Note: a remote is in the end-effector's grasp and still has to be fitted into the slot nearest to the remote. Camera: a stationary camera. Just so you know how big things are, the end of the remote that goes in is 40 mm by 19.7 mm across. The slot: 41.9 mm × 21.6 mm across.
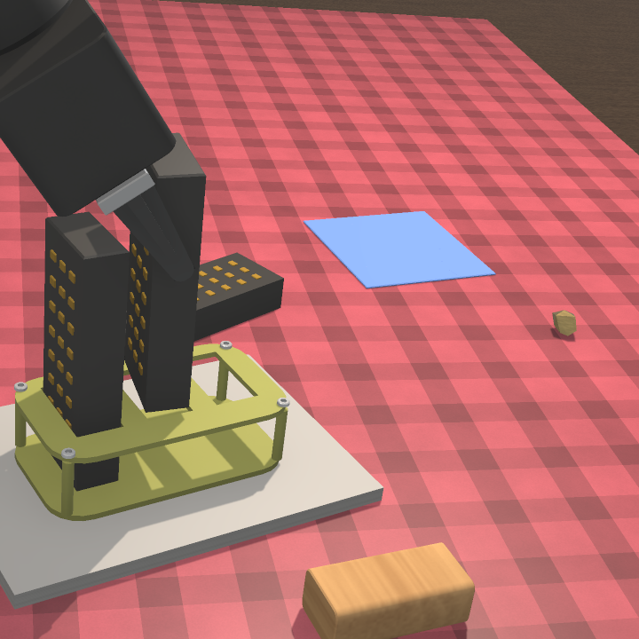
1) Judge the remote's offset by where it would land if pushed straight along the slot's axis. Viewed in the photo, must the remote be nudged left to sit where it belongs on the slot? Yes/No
Yes
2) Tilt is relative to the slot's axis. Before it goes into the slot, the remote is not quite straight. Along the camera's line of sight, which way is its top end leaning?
Toward the camera
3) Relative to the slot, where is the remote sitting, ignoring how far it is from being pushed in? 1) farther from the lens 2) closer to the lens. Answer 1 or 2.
2
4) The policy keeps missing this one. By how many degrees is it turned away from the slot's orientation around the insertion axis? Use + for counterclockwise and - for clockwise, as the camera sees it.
-12°
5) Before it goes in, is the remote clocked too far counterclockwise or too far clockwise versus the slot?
clockwise
